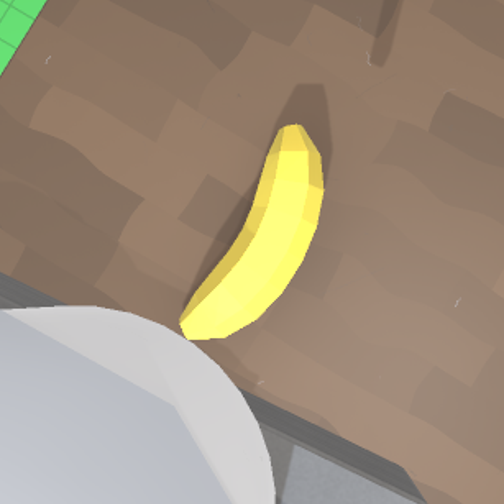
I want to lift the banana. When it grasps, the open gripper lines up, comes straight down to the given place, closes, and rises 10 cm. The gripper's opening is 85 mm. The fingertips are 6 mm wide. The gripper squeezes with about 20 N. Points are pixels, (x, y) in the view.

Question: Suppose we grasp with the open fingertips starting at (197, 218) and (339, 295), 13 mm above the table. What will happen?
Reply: It's held firmly, and lifts cleanly.
